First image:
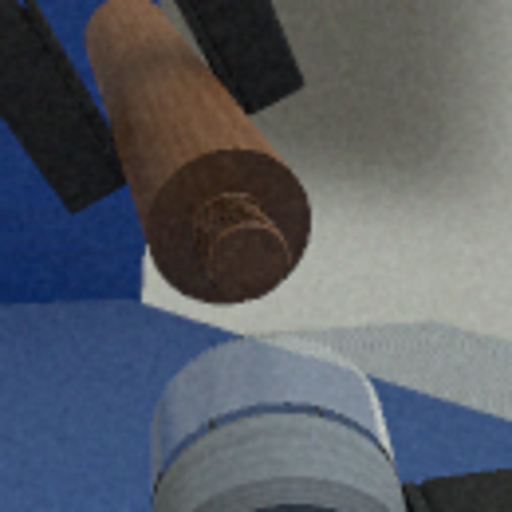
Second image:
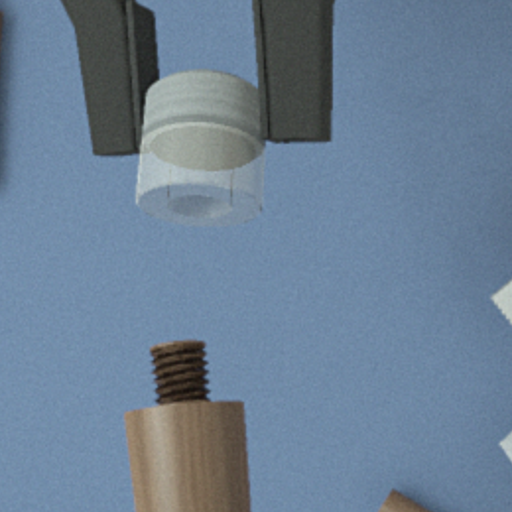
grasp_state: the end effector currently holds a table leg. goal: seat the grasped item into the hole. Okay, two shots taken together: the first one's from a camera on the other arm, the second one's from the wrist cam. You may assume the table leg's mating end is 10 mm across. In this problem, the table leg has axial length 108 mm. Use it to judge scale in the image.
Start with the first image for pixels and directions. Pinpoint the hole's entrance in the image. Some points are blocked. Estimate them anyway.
(267, 432)
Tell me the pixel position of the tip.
(248, 263)
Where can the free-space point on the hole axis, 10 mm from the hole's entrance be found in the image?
(260, 377)
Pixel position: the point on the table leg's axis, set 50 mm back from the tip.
(177, 130)
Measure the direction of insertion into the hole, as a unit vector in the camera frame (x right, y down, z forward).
[0.03, 0.48, -0.88]
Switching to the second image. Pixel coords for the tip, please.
(177, 345)
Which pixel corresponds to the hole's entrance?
(198, 206)
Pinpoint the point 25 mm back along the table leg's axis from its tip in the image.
(191, 492)
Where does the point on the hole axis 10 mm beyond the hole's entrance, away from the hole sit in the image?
(195, 258)
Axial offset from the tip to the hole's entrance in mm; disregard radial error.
26.8 mm
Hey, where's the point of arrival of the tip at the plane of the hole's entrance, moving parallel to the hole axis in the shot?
(188, 197)
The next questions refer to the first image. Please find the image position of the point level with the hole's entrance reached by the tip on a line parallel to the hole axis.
(265, 393)
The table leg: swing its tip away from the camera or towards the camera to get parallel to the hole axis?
Away
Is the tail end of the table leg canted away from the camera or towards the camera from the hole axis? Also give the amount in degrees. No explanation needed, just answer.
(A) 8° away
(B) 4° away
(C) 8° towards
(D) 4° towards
B
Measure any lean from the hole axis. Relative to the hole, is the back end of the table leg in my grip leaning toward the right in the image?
No
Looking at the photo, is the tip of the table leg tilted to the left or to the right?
To the right.
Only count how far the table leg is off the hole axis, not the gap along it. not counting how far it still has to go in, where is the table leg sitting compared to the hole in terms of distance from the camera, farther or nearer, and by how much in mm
nearer, 4.5 mm
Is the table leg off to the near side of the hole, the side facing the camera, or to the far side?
near
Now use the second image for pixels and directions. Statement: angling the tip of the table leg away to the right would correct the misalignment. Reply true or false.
true
